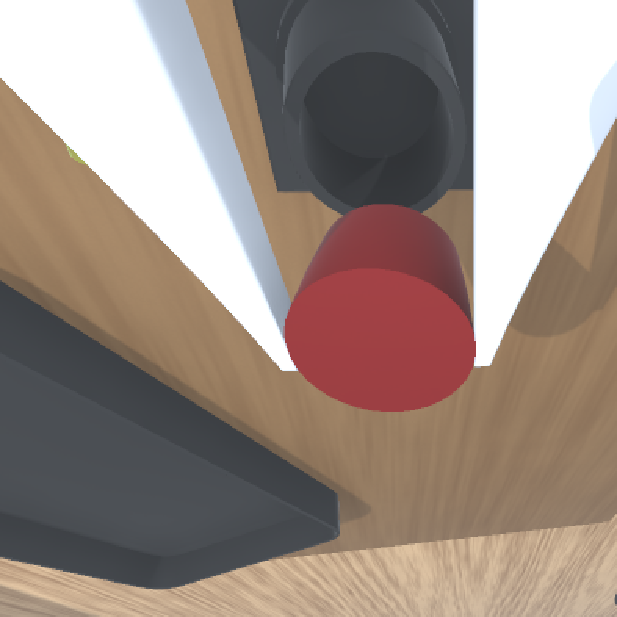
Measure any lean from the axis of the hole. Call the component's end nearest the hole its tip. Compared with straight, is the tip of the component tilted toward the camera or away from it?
The tip is tilted 6° away from the camera.
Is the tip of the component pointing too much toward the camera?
No
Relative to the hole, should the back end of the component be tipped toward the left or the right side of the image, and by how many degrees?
Toward the right side, 9 degrees
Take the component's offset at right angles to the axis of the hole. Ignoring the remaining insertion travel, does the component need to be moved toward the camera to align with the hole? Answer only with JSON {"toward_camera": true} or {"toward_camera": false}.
{"toward_camera": true}
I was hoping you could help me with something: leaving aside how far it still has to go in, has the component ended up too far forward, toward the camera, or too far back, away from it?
back
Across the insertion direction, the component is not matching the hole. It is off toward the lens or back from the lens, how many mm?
Back from the lens, 12.0 mm.
